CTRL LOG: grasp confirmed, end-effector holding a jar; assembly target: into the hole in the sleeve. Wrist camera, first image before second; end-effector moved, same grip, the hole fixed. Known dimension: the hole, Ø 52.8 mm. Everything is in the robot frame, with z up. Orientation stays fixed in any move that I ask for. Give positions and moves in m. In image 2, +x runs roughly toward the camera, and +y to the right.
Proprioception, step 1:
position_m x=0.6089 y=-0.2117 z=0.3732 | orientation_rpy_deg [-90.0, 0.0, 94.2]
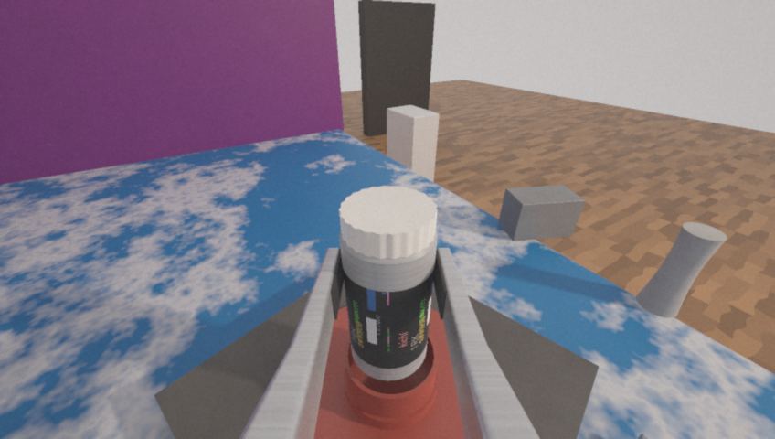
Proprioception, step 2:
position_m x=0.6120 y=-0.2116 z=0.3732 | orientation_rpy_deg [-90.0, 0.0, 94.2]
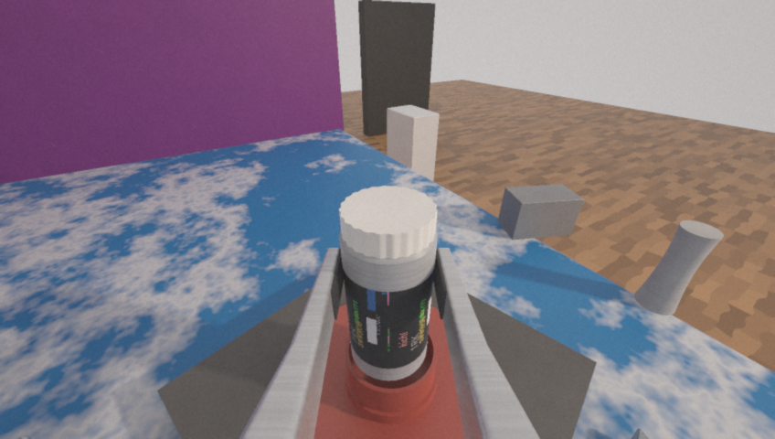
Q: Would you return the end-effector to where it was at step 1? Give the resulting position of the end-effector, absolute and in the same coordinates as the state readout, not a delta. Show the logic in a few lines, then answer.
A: Now at x=0.6120 y=-0.2116 z=0.3732
Move by x=-0.0031 y=-0.0001 z=0.0000
x: 0.6120 - 0.0031 = 0.6089
y: -0.2116 - 0.0001 = -0.2117
z: 0.3732 + 0.0000 = 0.3732
Final answer: x=0.6089 y=-0.2117 z=0.3732
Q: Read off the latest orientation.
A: [-90.0, 0.0, 94.2]
